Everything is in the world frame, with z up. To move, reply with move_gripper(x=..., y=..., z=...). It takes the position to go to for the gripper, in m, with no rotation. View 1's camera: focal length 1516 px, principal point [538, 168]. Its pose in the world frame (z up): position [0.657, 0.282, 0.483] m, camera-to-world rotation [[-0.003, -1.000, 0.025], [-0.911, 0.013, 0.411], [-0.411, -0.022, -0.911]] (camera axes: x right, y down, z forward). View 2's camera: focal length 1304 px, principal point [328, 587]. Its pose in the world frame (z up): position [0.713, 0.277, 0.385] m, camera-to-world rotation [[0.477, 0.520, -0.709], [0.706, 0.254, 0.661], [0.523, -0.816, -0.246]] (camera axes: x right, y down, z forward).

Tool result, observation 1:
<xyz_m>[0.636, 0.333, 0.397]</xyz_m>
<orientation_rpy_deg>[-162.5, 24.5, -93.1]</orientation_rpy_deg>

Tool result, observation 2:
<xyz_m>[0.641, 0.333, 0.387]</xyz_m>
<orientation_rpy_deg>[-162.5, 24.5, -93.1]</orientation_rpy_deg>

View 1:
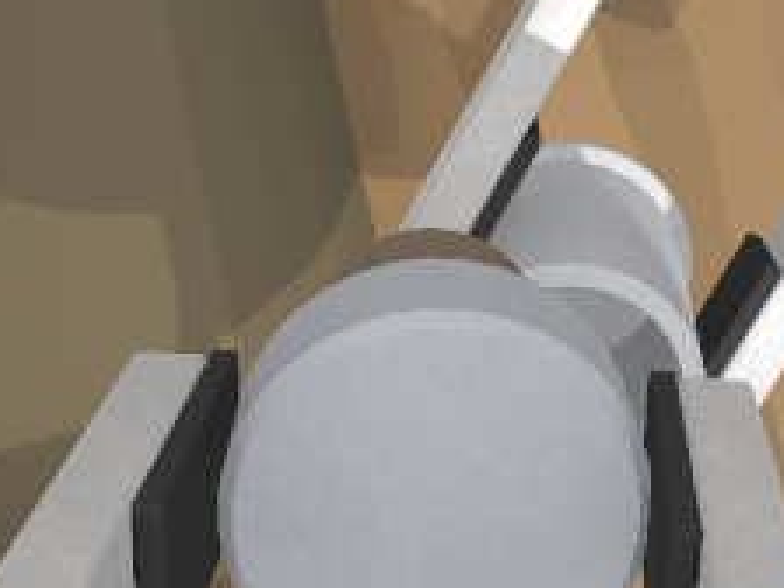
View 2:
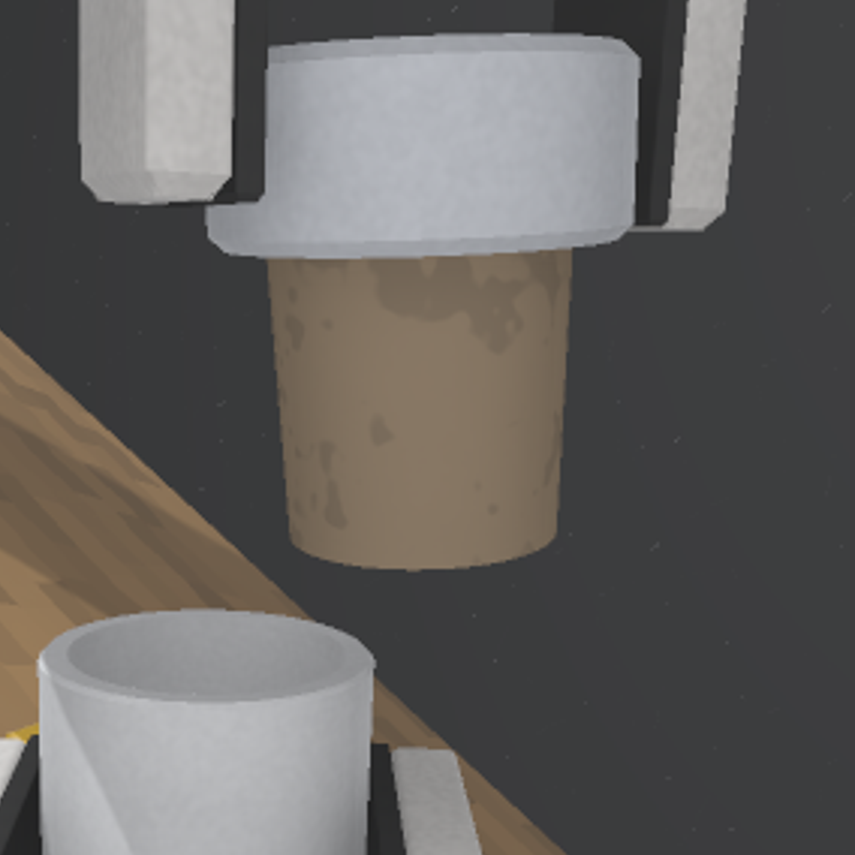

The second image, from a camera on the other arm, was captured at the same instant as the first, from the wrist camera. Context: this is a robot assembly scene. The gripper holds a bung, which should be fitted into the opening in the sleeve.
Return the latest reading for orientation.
[-162.5, 24.5, -93.1]
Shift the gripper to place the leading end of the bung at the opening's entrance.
move_gripper(x=0.635, y=0.327, z=0.370)
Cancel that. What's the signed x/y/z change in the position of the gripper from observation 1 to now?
[0.005, 0.000, -0.010]
